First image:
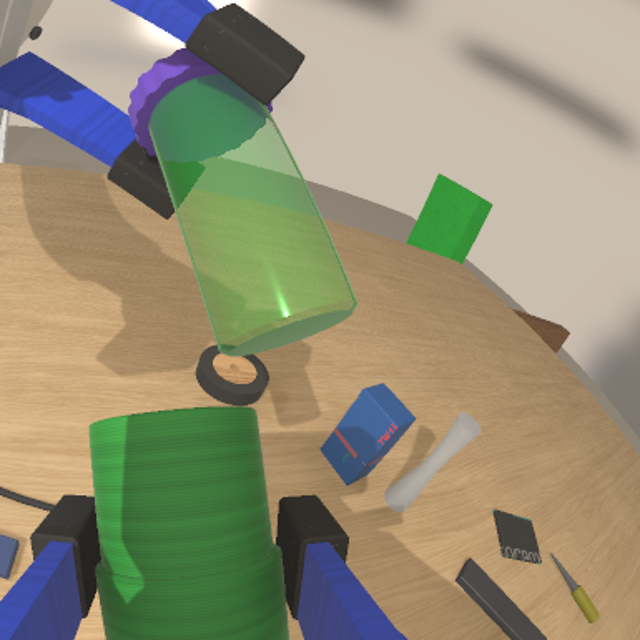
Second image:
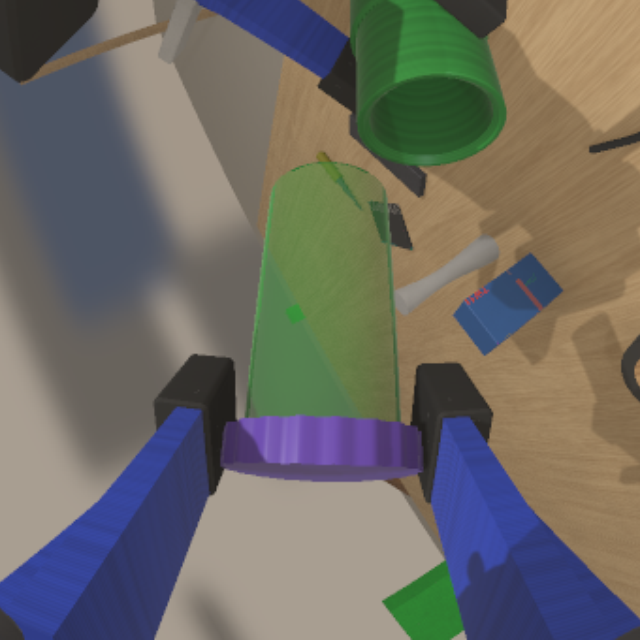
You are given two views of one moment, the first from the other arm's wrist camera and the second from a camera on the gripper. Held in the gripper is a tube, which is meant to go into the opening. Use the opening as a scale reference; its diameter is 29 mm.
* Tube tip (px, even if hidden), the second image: (328, 199)
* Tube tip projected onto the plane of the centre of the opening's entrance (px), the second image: (330, 158)
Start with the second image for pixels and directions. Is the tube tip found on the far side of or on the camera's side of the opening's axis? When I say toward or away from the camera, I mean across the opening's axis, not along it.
Far side
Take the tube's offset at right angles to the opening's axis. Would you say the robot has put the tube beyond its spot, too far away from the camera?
Yes
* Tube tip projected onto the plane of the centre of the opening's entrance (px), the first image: (301, 396)
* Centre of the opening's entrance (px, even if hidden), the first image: (172, 420)
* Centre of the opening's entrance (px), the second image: (432, 126)
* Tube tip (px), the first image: (291, 334)
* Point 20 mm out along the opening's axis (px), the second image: (441, 203)
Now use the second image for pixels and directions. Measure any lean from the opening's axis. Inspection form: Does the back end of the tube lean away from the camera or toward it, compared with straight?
The back end leans 11° toward the camera.
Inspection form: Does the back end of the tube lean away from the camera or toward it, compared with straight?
The back end leans 11° toward the camera.
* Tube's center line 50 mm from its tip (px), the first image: (212, 132)
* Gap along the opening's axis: 11.8 mm
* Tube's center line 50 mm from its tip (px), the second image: (323, 410)
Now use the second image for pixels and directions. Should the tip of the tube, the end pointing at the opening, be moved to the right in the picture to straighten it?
Yes
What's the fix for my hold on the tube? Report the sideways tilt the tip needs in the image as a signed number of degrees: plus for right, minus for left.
2°
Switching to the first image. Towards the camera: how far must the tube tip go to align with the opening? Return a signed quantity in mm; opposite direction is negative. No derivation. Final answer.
-10.6
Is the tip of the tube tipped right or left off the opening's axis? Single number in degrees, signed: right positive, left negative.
9
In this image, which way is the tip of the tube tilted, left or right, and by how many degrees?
Right, 9 degrees
